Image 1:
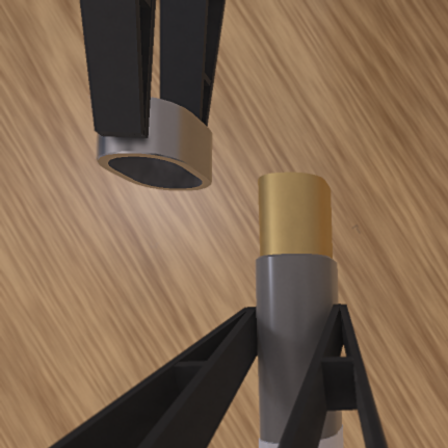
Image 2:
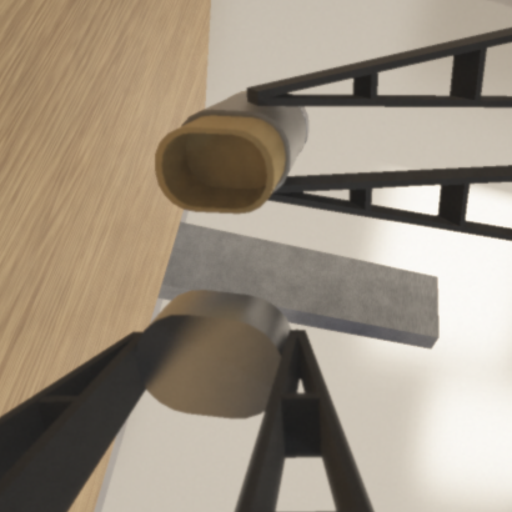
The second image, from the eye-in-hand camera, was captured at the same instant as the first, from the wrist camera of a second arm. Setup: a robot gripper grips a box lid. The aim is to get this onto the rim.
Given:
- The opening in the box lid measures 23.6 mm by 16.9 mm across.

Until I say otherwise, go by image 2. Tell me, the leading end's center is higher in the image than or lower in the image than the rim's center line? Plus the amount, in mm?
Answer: Lower, 33.9 mm
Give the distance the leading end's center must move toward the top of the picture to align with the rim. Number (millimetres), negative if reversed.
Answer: 33.9
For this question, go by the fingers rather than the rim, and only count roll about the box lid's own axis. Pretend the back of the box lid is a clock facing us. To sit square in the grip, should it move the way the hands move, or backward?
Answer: It should move backward, 6.7°.
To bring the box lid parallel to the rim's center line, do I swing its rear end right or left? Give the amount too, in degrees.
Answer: Right, 2.8°
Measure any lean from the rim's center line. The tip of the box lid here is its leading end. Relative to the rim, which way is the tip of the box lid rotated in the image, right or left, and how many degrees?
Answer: Right, 2.8 degrees
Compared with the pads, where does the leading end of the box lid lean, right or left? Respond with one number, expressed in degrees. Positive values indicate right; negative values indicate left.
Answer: 2.9
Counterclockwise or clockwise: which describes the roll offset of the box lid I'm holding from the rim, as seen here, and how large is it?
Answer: Clockwise, 3.3°.
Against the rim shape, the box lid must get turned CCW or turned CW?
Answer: CCW
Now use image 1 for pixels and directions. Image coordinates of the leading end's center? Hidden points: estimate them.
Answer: x=158, y=174
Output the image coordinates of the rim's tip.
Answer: x=296, y=185
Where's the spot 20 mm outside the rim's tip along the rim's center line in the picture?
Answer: x=293, y=106
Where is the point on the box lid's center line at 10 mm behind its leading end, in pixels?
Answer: x=158, y=134
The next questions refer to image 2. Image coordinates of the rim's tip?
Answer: x=214, y=171
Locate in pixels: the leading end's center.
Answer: x=226, y=339
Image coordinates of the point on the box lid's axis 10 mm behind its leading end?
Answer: x=214, y=361
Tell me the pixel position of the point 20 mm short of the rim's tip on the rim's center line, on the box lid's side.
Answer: x=187, y=196
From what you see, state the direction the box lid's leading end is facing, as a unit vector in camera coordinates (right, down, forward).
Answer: [0.05, -0.42, 0.90]
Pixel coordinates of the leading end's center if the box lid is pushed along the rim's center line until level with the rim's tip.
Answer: x=230, y=332
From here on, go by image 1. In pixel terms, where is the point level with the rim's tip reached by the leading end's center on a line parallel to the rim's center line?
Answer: x=158, y=188
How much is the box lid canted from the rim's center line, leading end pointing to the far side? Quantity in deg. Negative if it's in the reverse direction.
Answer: -2.3
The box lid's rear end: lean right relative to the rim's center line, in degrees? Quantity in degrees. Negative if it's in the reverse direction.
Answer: 1.8
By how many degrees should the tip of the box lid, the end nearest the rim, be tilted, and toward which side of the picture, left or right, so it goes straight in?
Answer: 1.8° to the right
